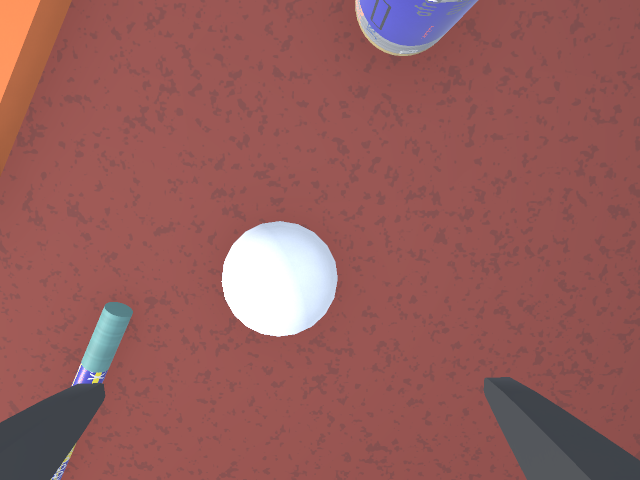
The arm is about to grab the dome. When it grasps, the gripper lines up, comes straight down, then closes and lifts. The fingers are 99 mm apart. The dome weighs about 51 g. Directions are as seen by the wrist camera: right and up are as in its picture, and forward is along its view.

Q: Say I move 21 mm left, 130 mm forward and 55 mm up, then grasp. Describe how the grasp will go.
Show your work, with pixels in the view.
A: Open fingertips: (185, 212) and (357, 208)
Their height above the table: 5 mm
Way in: clear.
Between the pads: nothing. They close 6 mm to the side of it.
Answer: The fingers miss it, and close on air.
